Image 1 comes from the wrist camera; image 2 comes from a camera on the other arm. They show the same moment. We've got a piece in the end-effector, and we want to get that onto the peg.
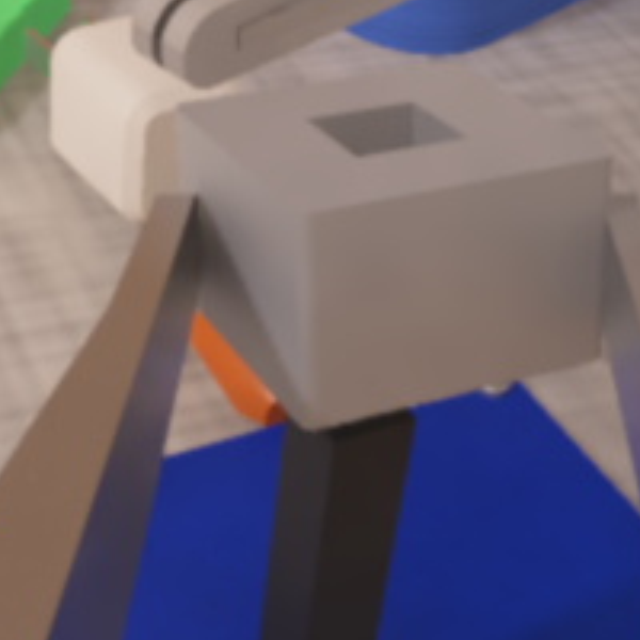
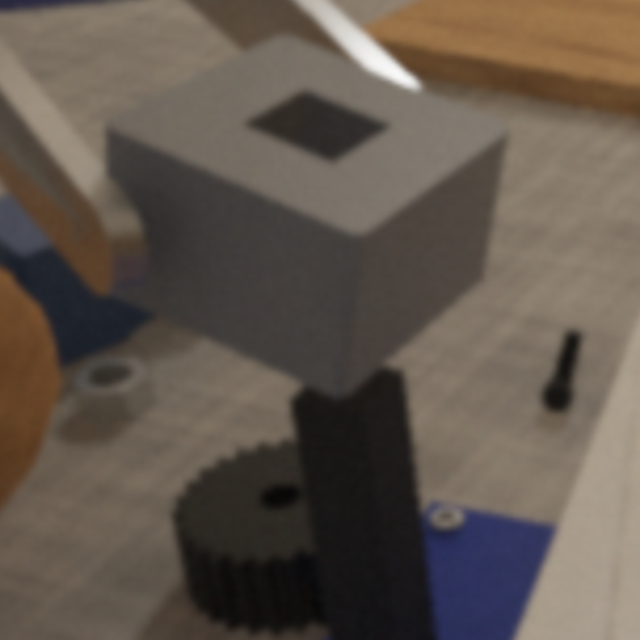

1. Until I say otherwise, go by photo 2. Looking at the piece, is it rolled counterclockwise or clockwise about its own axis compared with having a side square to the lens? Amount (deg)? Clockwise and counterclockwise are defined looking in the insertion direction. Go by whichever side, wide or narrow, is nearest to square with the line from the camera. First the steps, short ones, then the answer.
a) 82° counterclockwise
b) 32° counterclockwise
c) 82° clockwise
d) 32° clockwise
Across its lower end, its midline runs from (190, 232) to (419, 335)
Square to the camera, that would run from (159, 269) to (439, 295)
So it's rolled about 32° clockwise
Answer: d
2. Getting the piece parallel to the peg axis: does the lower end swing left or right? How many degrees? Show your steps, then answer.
Lower end at (302, 283)
20 mm back along its center line: (318, 126)
If it were straight, that would be at (276, 117)
The difference has a component of 39.4 px right
At about 9.78 px/mm, that's 39.4 / 9.78 = 4.0 mm
Its top leans asin(4.0 / 20) = 12° that way, so its lower end points left
Answer: right, 12°
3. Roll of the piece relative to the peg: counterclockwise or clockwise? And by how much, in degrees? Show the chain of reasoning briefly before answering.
Across its lower end, its midline runs from (190, 232) to (419, 335)
Matched to the peg, that would run from (183, 237) to (425, 330)
So it's rolled about 5° clockwise
Answer: clockwise, 5°
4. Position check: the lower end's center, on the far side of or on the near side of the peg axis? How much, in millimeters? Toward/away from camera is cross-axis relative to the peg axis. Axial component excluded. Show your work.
Photo 2: lower end at (302, 283), peg at (347, 384)
Photo 1: lower end at (386, 326), peg at (352, 401)
Let g be the gap along the axis, d the offset away from photo 2's camera, and s the offset to the right in photo 2
s ≈ -3.2 mm
In photo 2 it looks 12.0 mm out along the axis: 0.85 g + 0.53 d + 0.01 s = 12.0
In photo 1 it looks 7.5 mm out along the axis: 0.76 g - 0.61 d + 0.23 s = 7.5
Solving: g = 12.7 mm, d = 2.3 mm
Answer: far side, 2.3 mm
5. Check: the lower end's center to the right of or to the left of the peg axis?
left
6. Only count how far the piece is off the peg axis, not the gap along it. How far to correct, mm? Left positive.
-3.2 mm
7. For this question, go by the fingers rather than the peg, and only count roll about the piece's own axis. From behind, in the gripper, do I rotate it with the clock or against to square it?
with
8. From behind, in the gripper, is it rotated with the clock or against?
against
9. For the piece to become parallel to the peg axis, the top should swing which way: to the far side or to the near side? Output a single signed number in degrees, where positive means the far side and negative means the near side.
7
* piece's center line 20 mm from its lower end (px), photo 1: (386, 130)
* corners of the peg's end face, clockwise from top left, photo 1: (289, 383), (370, 361), (416, 418), (334, 442)
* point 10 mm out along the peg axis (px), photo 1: (364, 324)
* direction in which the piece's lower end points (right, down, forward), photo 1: [0.00, 0.91, 0.41]
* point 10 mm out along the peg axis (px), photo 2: (336, 309)
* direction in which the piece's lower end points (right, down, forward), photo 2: [-0.22, 0.82, 0.53]
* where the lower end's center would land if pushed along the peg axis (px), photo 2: (317, 378)
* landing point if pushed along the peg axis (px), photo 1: (370, 425)
